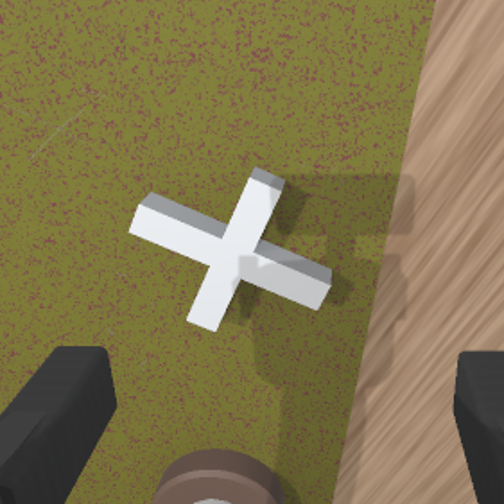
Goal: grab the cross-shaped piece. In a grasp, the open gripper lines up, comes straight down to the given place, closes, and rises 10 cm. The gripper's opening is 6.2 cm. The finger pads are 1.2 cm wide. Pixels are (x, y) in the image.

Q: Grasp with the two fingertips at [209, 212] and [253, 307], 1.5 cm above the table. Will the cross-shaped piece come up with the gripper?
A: Yes
